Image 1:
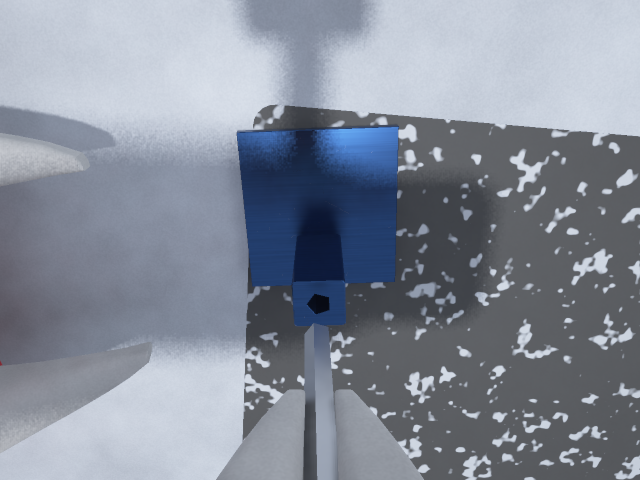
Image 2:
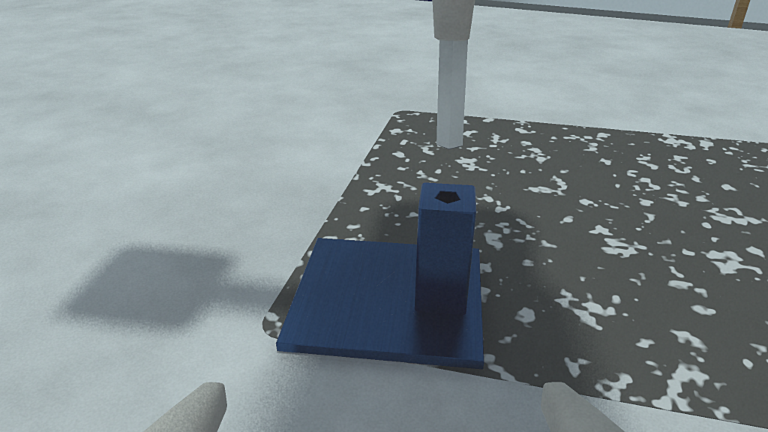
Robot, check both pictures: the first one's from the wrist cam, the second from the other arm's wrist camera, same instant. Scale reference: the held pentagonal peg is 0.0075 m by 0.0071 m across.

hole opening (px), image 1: [319, 304]
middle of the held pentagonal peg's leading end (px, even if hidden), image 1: [317, 332]
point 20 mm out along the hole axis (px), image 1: [319, 338]
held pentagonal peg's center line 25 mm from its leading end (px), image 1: [319, 385]
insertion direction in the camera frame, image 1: [0.00, -0.40, 0.92]
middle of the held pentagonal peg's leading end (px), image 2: [449, 145]
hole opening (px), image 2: [447, 196]
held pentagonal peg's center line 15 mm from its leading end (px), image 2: [451, 95]
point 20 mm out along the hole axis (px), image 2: [452, 136]
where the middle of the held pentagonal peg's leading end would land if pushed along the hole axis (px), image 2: [446, 197]
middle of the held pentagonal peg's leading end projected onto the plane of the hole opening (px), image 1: [317, 303]
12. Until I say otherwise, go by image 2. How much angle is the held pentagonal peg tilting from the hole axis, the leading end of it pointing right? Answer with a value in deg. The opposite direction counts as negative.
1
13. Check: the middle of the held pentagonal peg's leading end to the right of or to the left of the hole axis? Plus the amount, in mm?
left, 0.5 mm
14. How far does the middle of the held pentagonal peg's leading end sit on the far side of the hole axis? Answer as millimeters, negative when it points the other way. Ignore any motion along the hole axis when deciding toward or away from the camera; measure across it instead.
-0.4
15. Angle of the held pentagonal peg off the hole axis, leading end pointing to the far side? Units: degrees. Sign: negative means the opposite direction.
-1
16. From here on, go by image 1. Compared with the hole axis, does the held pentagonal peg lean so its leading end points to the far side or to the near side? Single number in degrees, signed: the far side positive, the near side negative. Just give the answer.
2
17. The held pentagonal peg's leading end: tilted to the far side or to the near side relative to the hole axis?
far side
